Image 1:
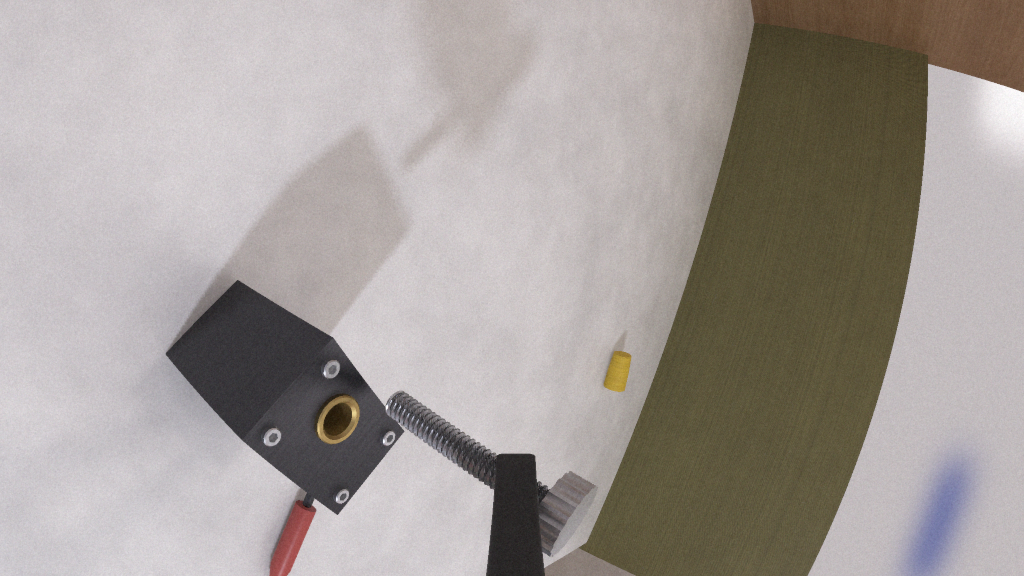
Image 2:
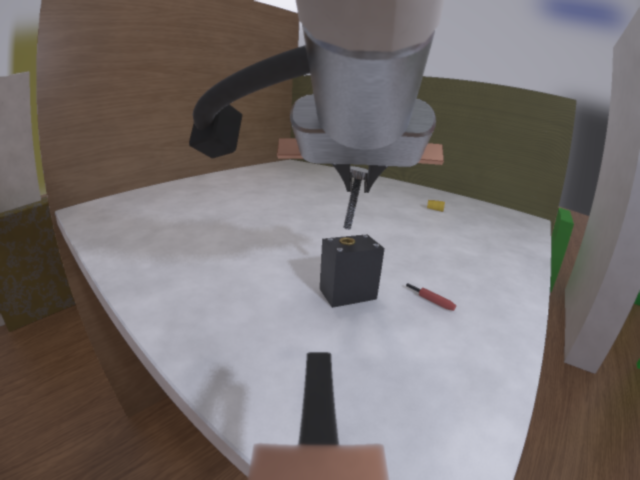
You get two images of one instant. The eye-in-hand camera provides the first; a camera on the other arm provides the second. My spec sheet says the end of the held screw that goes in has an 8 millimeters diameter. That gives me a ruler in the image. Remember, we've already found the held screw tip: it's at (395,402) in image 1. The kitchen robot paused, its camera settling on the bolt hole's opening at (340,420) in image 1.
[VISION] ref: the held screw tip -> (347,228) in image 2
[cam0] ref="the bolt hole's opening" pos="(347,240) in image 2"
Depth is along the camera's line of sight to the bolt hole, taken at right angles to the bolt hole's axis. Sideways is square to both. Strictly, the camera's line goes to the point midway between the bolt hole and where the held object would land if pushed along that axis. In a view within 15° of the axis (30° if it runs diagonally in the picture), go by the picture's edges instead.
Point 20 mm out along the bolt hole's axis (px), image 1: (392,456)
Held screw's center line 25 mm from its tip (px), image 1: (466,452)
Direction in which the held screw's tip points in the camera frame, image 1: [-0.80, -0.38, 0.46]
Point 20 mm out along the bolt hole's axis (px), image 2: (349,219)
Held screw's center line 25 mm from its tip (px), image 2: (352,202)
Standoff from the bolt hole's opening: 6.0 mm
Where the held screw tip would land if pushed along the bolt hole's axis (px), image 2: (346,234)
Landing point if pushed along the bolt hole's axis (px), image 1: (380,393)
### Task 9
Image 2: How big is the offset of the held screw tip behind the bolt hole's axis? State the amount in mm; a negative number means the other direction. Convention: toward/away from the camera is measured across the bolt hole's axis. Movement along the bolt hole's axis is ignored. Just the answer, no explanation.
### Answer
+14.3
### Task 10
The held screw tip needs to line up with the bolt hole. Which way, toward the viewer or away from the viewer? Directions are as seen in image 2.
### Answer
Toward
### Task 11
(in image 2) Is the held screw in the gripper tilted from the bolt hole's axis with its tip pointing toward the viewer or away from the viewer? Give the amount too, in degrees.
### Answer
0°
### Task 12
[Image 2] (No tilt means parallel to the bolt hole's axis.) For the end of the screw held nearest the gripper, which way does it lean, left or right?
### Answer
right
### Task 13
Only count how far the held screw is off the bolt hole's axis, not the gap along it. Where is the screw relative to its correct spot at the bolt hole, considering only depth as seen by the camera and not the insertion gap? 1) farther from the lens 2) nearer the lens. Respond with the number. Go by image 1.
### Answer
1
